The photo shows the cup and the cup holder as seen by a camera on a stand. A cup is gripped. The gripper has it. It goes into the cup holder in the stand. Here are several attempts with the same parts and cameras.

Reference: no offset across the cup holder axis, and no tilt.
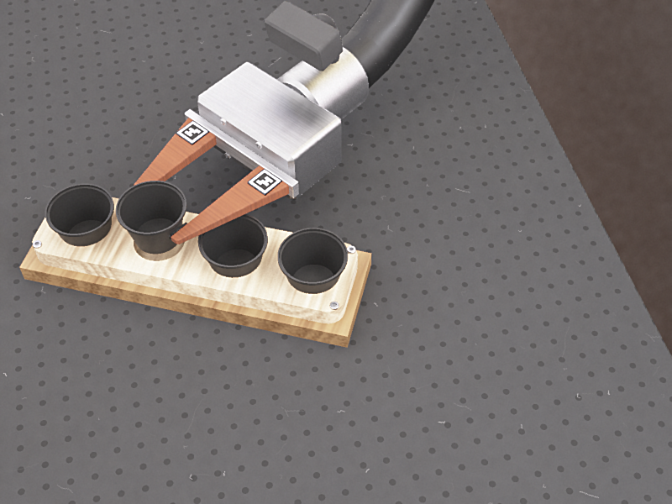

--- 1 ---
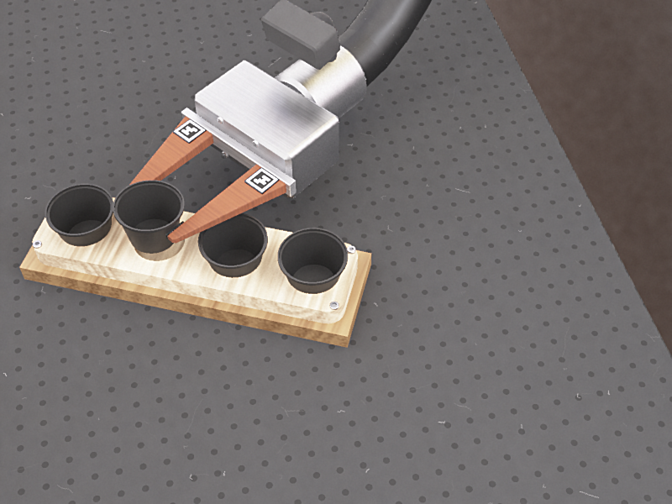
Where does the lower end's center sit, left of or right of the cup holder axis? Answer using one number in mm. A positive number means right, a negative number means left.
-3.0

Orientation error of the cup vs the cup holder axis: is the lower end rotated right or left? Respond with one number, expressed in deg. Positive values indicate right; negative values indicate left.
-4

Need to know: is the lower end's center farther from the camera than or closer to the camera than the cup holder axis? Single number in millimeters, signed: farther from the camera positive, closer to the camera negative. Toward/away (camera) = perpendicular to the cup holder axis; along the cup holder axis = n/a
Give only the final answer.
-0.6

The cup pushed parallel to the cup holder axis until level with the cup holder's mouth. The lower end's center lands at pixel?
x=154, y=242

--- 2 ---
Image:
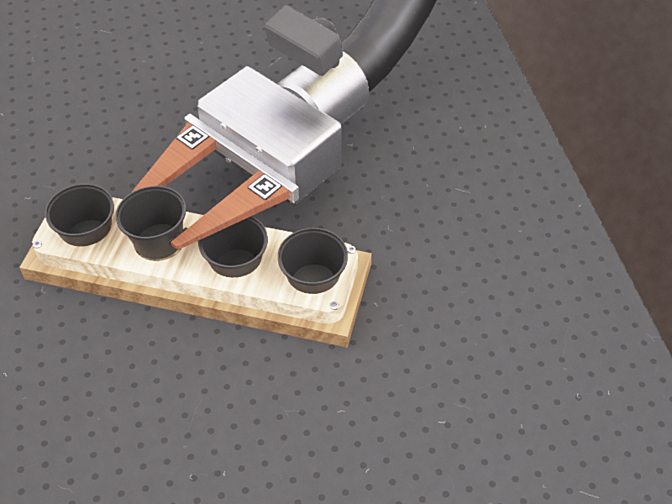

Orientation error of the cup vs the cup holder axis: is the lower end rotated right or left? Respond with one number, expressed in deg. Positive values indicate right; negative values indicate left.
2

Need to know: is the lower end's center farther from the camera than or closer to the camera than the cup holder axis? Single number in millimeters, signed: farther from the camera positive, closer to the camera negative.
-3.7

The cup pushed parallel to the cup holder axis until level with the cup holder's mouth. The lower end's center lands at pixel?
x=160, y=245
